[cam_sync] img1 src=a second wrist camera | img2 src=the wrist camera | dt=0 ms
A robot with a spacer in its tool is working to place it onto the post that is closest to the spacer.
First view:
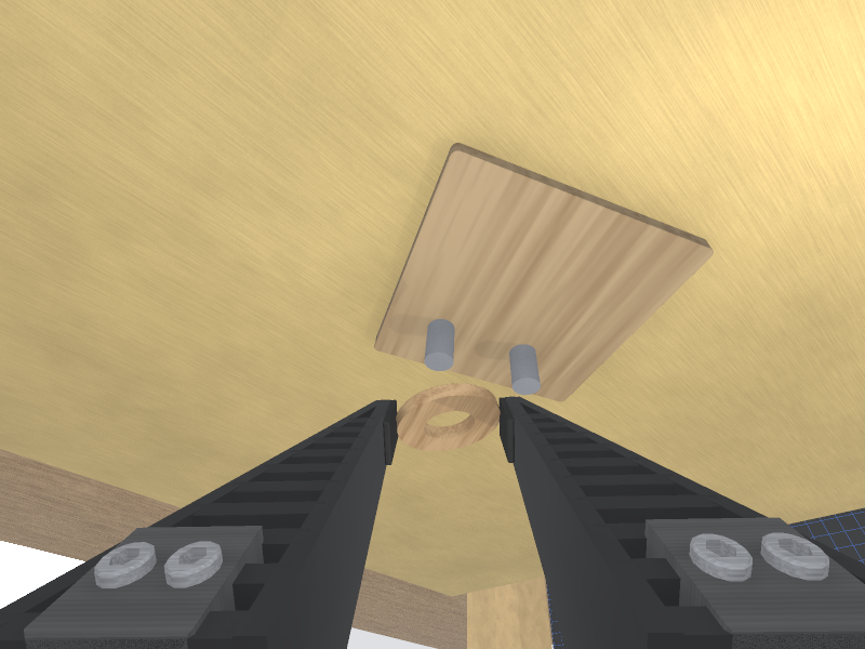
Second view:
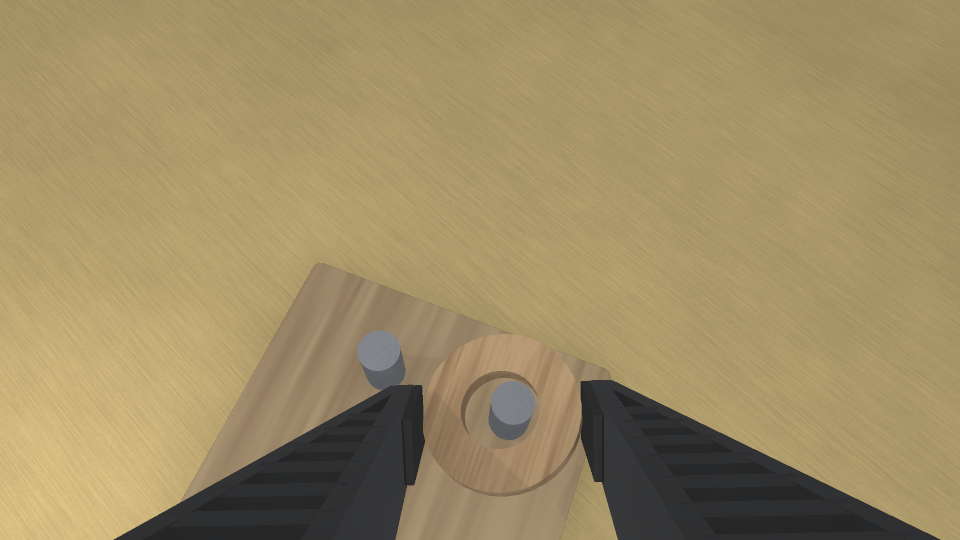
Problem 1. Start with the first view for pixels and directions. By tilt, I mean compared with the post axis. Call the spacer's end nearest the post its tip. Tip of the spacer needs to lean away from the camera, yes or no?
Yes
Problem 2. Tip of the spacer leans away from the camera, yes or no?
No
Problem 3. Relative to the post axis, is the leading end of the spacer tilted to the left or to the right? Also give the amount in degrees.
12.0° left
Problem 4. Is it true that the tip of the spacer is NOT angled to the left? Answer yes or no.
no
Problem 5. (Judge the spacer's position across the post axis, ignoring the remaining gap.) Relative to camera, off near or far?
Near
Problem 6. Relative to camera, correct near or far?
Far
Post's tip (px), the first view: (438, 361)
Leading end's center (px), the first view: (447, 413)
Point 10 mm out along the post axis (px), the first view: (437, 382)
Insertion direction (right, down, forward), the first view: [0.06, -0.70, 0.71]
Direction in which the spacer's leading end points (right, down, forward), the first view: [-0.15, -0.72, 0.68]
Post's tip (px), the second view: (513, 402)
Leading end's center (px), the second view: (503, 415)
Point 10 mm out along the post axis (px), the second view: (516, 391)
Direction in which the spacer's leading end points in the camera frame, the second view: [0.18, 0.47, 0.86]
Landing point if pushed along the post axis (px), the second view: (496, 445)
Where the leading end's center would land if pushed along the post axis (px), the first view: (450, 343)
